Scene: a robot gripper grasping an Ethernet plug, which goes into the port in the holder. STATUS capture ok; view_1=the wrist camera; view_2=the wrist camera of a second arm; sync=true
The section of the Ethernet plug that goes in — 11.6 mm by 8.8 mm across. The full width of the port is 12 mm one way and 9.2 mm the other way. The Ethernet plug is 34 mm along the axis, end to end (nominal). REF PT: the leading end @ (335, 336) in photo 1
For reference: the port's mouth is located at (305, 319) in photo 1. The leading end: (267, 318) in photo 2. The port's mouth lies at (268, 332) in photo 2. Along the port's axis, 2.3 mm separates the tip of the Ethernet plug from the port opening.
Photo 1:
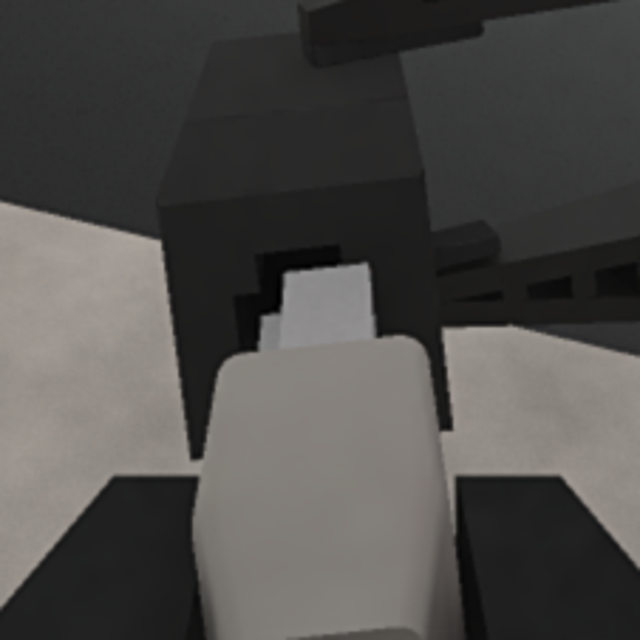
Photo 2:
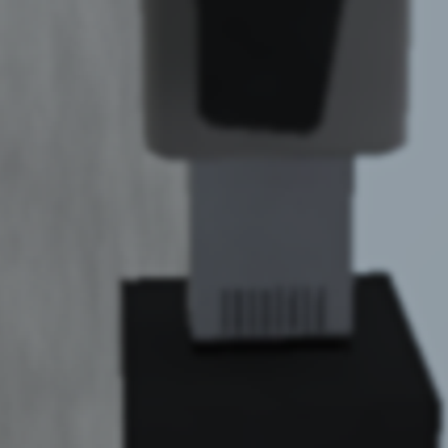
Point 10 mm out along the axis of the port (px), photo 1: (302, 398)
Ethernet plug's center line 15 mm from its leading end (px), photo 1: (336, 472)
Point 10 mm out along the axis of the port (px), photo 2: (269, 210)
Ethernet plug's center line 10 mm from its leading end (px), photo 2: (268, 192)
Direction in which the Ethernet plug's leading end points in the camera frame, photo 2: [0.01, 0.96, 0.28]
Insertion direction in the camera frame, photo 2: [0.01, 0.96, 0.28]
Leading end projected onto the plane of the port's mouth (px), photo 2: (267, 346)
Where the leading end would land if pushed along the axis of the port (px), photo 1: (335, 319)
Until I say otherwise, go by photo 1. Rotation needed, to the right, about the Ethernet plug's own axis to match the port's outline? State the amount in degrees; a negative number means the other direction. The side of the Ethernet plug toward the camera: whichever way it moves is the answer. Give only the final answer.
0.0
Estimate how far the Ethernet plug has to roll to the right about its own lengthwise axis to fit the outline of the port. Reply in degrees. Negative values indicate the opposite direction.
0.0
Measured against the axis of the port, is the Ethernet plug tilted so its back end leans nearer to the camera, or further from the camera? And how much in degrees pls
0.0°
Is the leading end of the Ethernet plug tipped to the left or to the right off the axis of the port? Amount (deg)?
0.2° right
